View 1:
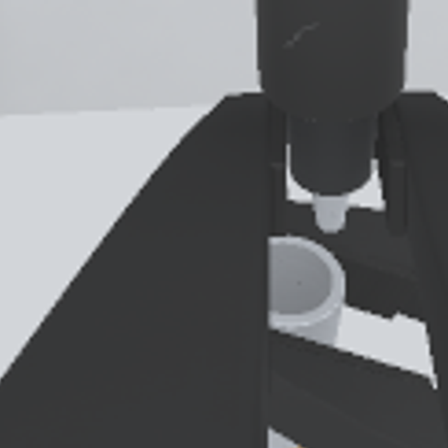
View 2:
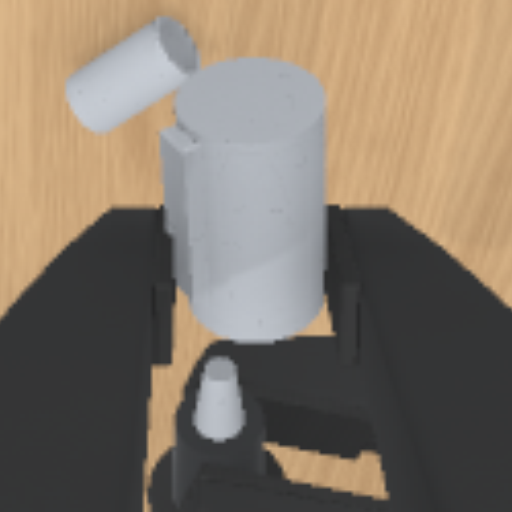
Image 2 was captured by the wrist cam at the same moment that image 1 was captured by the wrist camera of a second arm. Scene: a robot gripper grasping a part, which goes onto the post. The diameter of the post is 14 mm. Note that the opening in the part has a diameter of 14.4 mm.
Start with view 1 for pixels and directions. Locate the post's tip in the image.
(330, 222)
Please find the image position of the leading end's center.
(287, 278)
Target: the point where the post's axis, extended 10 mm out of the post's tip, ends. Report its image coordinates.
(330, 267)
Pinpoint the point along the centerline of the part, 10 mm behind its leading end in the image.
(281, 319)
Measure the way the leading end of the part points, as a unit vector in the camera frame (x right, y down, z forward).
[0.07, -0.78, -0.62]
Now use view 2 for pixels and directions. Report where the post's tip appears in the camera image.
(220, 369)
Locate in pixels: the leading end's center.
(256, 296)
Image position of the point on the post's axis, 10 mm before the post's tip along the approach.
(220, 321)
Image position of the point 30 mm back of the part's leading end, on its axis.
(250, 115)
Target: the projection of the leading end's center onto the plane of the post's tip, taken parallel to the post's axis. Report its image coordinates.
(255, 330)
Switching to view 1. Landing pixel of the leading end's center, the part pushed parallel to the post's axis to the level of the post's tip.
(286, 245)
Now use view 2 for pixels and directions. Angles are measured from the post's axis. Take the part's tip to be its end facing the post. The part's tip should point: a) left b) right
a
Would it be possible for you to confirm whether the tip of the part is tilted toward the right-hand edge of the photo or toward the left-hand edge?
It is tilted toward the right-hand edge.
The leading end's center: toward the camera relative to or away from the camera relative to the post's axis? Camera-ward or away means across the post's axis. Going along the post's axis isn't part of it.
away
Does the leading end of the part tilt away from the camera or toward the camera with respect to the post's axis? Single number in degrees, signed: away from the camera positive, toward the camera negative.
-6
